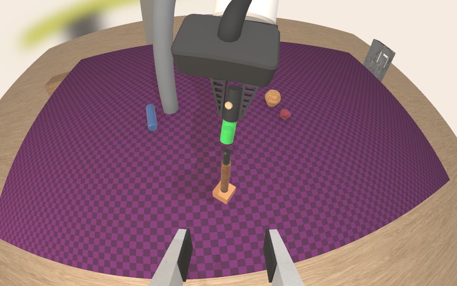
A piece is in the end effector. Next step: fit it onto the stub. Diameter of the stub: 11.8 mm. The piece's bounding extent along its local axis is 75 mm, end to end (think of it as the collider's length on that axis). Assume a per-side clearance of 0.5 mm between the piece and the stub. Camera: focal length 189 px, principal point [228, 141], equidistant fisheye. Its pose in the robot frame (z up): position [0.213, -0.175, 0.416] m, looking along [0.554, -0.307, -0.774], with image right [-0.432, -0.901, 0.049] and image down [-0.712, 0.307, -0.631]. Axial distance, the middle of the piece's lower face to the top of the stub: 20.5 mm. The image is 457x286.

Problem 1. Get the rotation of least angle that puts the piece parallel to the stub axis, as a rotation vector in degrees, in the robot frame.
[-10, -9, 0]

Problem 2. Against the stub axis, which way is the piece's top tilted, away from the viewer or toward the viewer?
away

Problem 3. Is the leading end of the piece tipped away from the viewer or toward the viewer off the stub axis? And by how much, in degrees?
13° toward

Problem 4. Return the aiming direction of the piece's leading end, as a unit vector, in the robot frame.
[-0.16, 0.18, -0.97]

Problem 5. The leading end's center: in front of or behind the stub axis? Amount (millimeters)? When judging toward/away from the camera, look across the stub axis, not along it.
2 mm behind

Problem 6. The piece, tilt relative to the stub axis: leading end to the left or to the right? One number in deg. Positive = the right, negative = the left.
-5

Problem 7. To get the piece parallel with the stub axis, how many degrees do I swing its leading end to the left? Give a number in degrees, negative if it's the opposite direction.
-5

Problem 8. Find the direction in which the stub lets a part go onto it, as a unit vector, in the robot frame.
[0.00, 0.00, -1.00]

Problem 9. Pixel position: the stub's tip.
[227, 150]

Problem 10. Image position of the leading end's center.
[226, 140]

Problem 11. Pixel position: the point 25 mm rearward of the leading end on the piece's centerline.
[229, 124]

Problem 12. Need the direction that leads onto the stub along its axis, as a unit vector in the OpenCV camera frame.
[-0.05, 0.63, 0.77]

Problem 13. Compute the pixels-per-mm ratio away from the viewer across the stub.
0.6

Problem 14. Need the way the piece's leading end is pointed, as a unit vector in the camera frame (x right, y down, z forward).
[-0.14, 0.78, 0.60]

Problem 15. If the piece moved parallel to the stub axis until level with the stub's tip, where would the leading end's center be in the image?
[225, 149]
